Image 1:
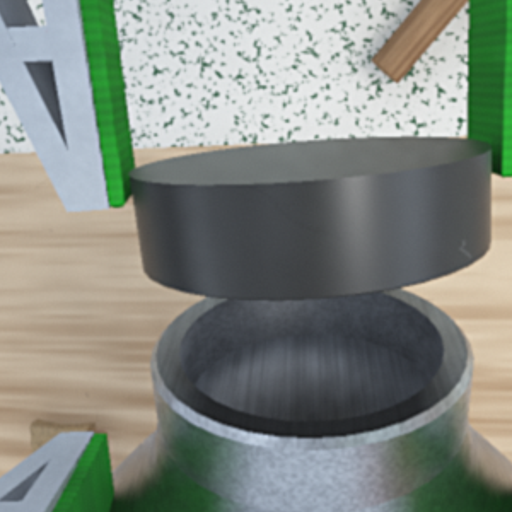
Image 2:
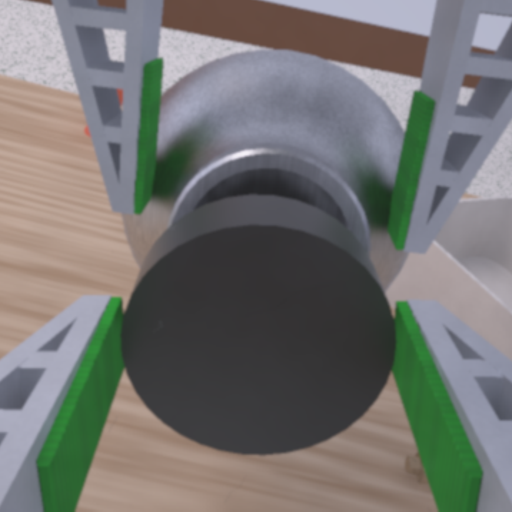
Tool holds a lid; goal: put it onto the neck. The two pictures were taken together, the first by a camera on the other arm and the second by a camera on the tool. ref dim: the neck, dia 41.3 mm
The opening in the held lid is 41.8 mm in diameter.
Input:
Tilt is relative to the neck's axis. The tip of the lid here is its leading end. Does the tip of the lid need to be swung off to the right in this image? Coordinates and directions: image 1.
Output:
No.
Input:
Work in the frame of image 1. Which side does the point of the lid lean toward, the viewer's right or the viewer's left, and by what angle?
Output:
The viewer's right, 3°
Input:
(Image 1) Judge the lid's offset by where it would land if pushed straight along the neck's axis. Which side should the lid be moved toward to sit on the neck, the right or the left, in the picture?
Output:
left
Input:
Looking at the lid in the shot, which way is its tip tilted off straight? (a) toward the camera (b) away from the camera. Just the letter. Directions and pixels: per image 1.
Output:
a
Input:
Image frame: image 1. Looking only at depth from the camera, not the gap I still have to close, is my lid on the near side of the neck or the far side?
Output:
It's on the far side.
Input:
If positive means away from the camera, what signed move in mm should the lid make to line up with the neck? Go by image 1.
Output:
-8 mm
